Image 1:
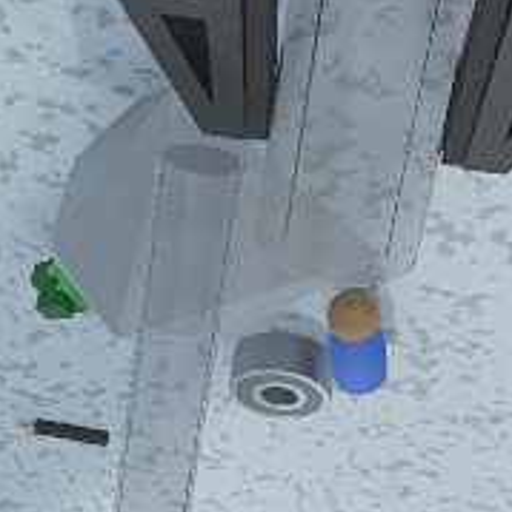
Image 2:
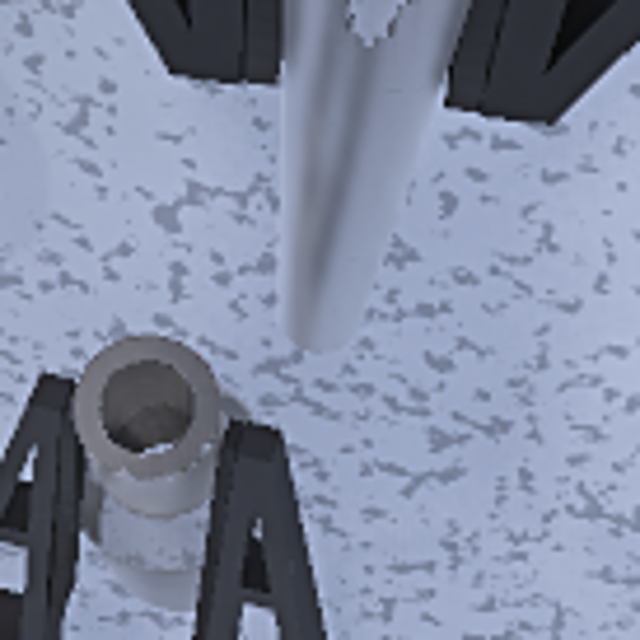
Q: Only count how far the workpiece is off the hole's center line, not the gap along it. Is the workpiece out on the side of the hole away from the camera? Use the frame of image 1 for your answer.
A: Yes
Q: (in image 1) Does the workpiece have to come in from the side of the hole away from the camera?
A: Yes
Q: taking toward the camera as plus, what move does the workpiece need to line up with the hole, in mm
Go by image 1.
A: +17.1 mm
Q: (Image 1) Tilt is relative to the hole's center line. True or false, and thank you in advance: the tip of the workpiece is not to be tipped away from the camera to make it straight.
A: True
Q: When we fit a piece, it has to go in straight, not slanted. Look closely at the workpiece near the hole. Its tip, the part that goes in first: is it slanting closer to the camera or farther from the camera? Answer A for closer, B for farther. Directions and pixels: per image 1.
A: B
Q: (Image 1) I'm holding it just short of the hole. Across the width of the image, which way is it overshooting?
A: To the left.
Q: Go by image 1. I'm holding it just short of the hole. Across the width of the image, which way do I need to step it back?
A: To the right.
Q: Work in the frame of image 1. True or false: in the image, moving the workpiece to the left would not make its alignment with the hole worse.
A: False
